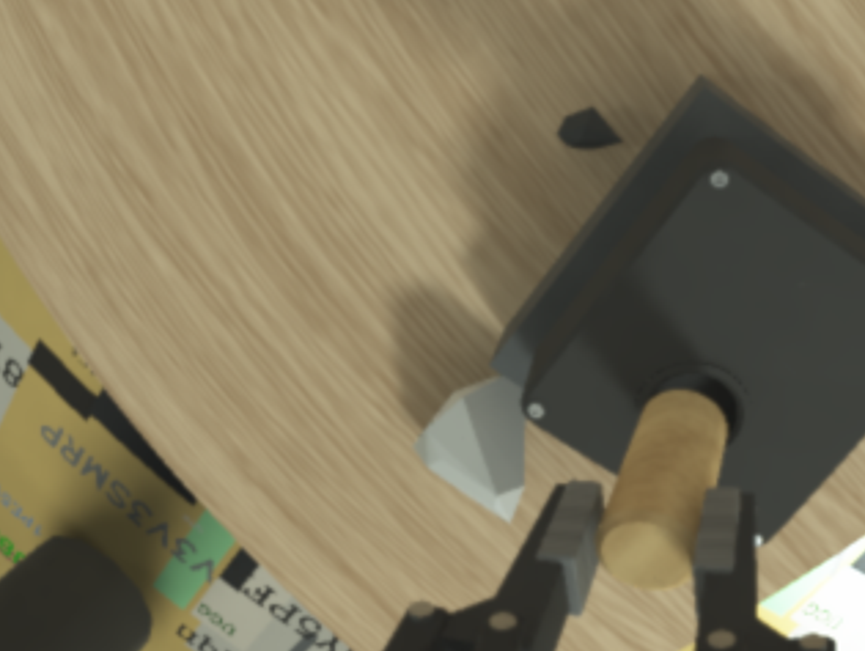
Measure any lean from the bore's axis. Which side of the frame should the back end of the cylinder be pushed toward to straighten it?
Right
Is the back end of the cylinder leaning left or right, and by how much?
Left, 10°
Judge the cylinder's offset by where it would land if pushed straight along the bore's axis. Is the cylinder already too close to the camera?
Yes
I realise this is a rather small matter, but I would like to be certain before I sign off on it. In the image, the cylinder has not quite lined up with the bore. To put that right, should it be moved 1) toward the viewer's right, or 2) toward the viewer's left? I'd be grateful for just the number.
1
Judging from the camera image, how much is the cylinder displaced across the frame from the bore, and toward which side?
2 mm toward the left
